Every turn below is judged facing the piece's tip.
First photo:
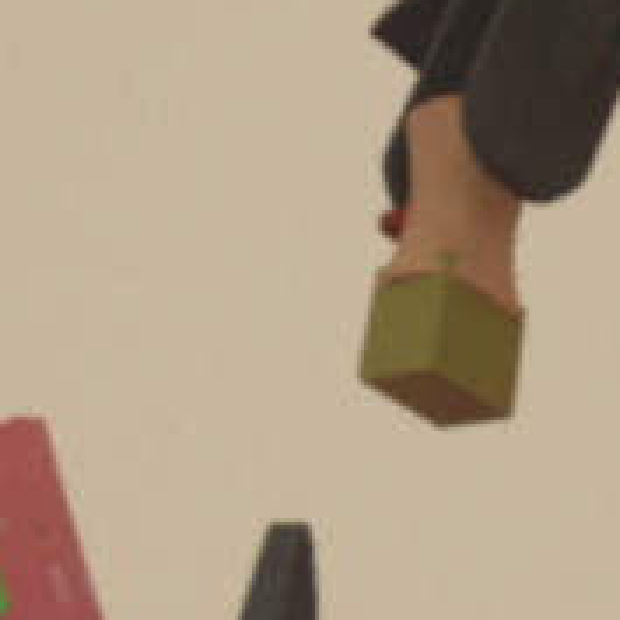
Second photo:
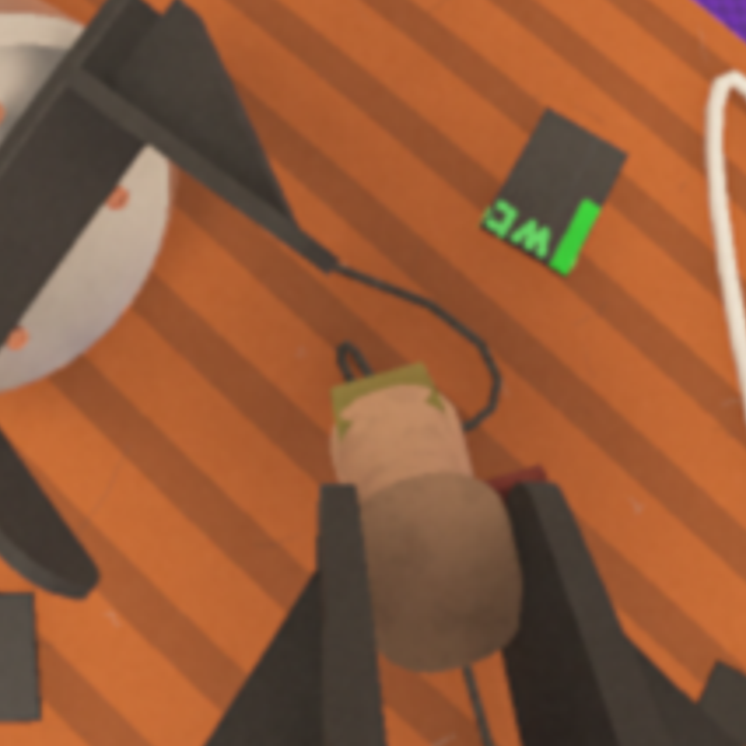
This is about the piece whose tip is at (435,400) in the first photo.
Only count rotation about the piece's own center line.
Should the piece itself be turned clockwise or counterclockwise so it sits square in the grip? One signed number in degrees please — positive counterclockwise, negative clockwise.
17

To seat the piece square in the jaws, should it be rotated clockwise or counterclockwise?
counterclockwise
